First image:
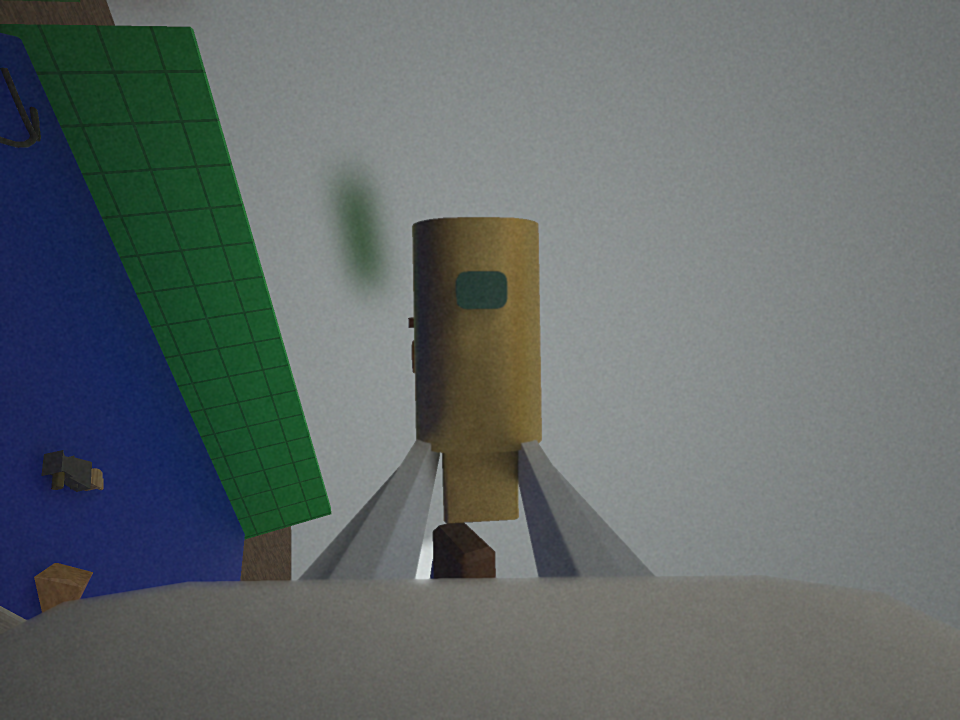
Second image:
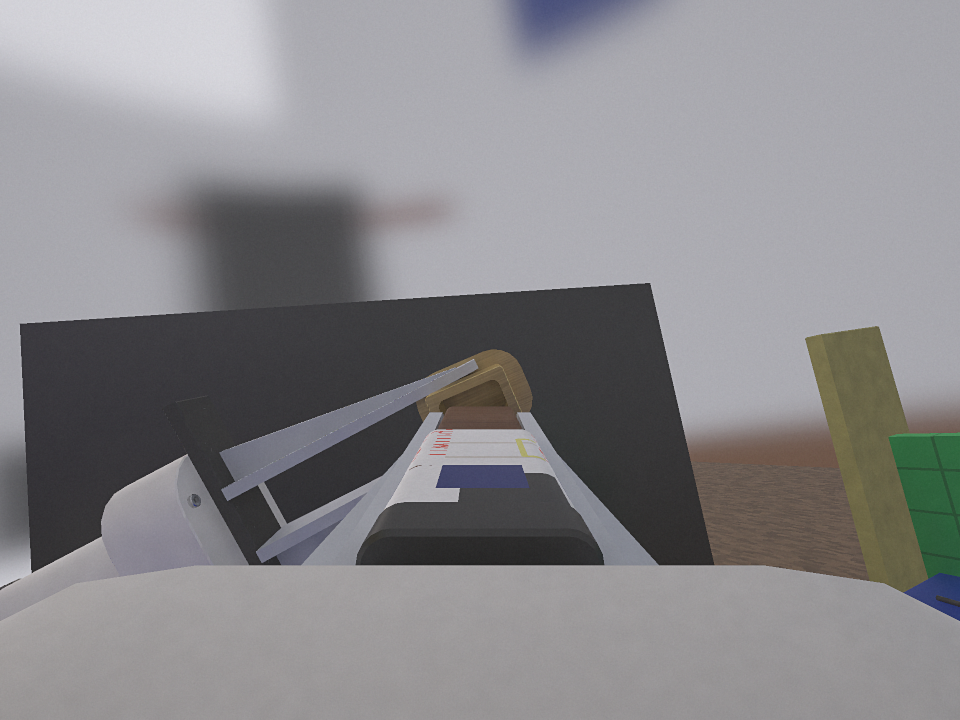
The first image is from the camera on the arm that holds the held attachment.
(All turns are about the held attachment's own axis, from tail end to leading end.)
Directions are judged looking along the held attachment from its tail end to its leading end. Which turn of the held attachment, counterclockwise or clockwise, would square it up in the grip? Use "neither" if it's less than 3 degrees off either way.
Clockwise
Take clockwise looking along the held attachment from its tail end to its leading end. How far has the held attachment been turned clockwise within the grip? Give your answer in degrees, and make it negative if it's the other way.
-4.4
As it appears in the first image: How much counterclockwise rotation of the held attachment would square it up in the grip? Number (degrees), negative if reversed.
-4.4
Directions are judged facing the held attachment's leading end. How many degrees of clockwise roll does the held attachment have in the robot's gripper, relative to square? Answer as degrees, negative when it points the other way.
+4.4
